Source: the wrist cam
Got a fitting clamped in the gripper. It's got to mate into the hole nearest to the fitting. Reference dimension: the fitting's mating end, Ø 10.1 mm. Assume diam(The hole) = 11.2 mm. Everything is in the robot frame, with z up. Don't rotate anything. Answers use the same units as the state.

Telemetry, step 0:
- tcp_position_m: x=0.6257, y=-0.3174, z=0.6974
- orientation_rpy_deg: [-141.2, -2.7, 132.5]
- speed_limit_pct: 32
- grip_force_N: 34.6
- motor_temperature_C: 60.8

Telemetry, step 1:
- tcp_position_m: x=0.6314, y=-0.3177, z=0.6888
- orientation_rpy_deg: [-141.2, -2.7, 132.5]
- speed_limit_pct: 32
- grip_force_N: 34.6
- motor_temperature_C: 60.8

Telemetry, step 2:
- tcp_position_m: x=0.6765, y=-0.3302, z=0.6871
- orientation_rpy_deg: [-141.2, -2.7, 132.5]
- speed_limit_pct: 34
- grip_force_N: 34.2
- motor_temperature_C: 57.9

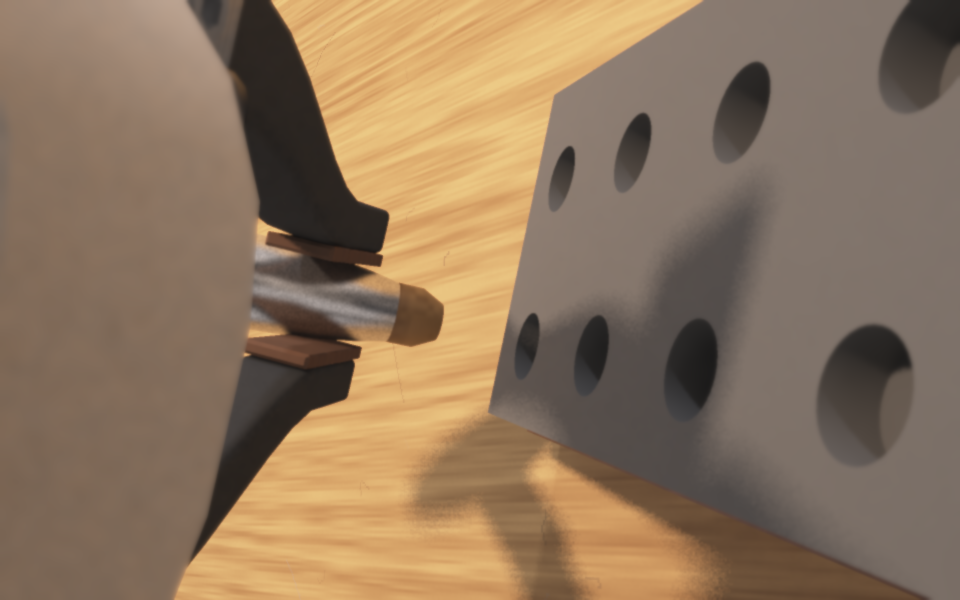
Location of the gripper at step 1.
x=0.6314, y=-0.3177, z=0.6888
